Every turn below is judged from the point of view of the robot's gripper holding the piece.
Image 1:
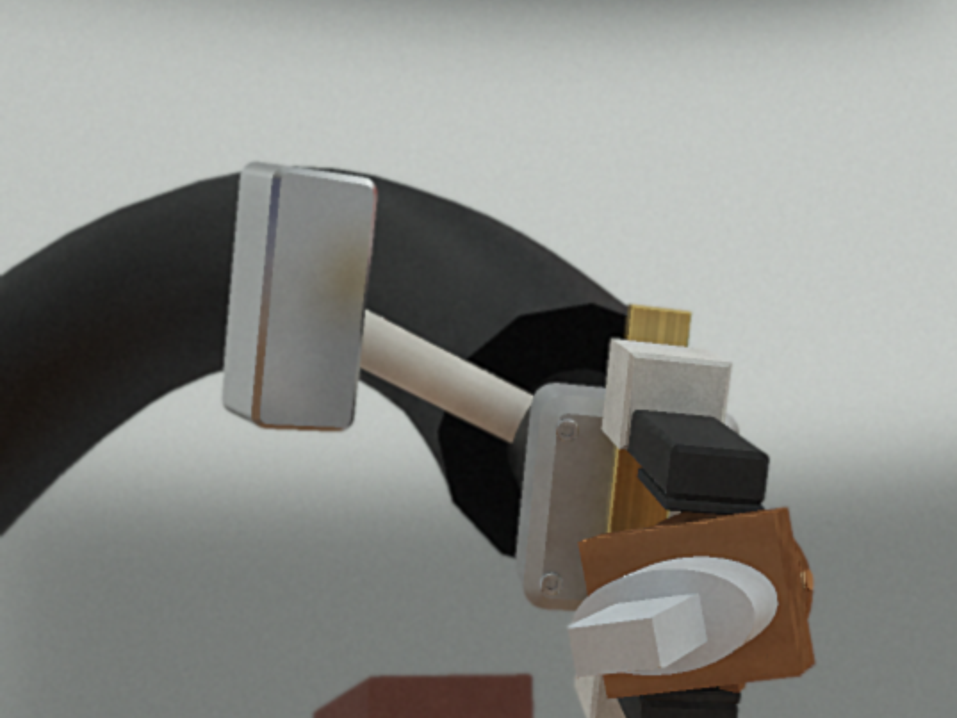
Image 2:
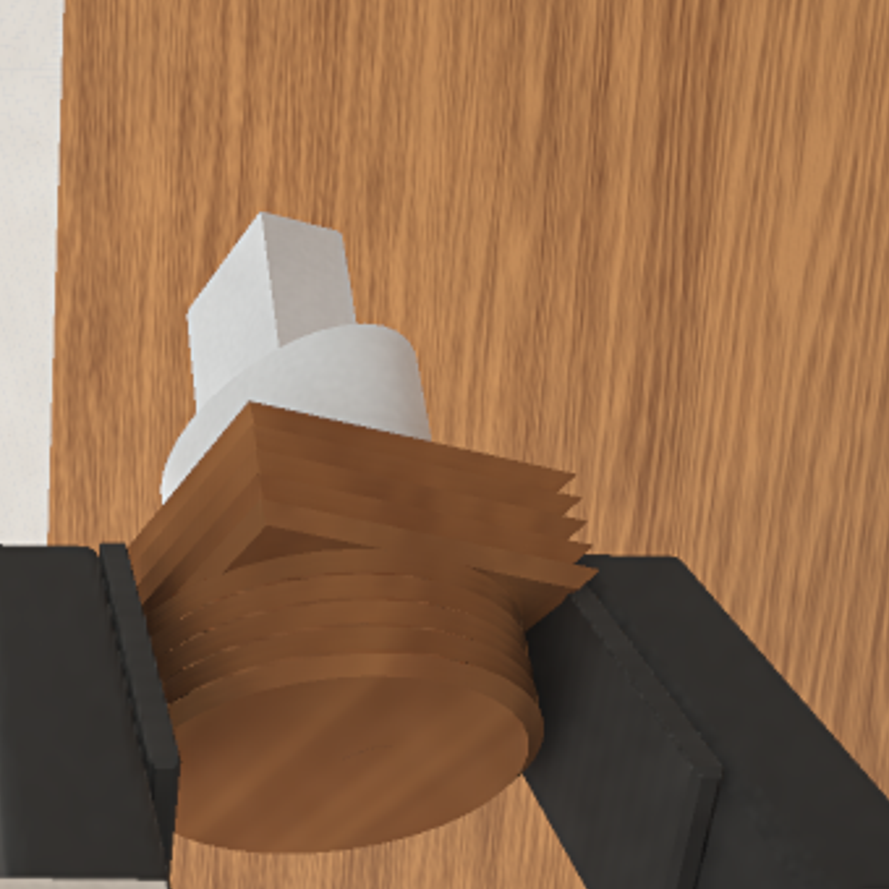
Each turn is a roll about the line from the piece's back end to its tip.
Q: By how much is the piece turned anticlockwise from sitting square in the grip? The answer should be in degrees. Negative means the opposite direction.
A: -18
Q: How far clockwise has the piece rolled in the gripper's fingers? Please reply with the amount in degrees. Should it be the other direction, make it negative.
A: 18
